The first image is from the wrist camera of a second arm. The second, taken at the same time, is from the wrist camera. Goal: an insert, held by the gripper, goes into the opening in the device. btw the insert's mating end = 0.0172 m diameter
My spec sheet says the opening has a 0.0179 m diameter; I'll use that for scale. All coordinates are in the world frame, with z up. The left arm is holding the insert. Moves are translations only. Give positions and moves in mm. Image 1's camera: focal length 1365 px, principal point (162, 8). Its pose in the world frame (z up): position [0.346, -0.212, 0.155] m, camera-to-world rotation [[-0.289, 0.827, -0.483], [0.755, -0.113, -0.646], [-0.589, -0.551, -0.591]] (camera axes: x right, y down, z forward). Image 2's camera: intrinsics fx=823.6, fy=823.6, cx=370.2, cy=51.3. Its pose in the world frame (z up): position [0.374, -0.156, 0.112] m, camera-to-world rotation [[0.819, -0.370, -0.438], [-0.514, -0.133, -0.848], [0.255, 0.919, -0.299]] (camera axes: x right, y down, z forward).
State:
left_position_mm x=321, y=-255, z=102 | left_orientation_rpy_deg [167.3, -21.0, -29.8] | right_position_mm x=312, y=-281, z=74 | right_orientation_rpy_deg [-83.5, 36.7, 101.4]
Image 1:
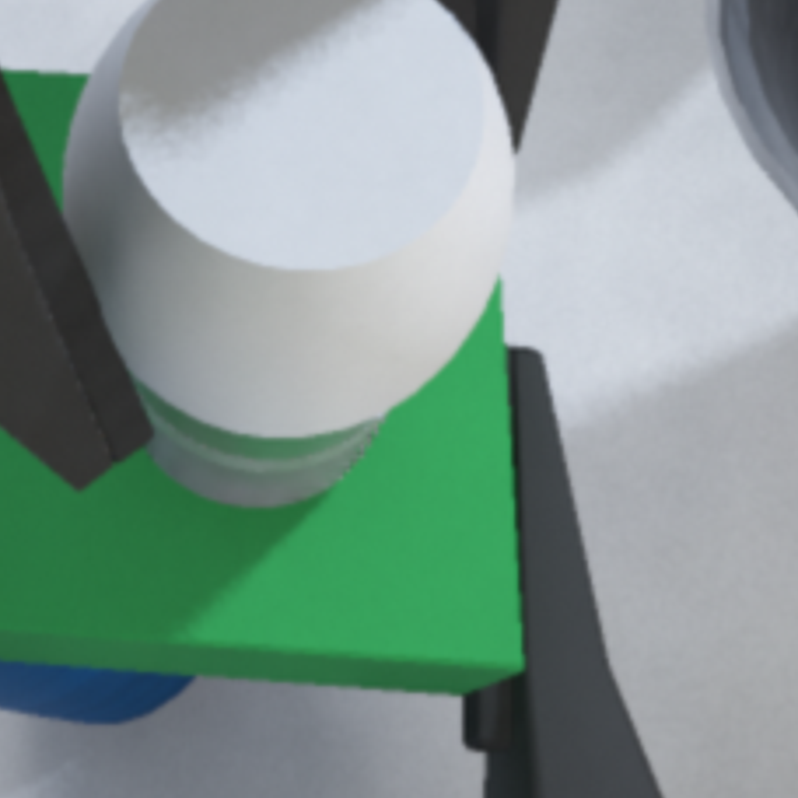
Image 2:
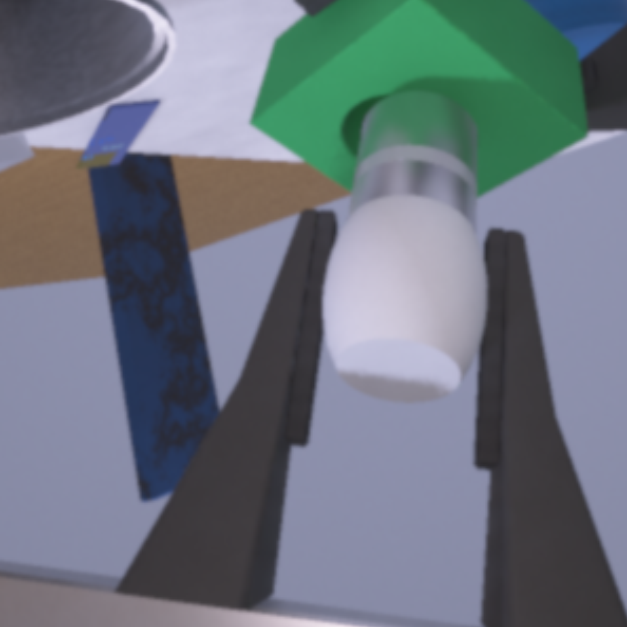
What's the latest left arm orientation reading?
[167.3, -21.0, -29.8]
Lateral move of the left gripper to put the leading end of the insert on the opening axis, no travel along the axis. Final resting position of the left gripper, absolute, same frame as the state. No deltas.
x=315, y=-257, z=103
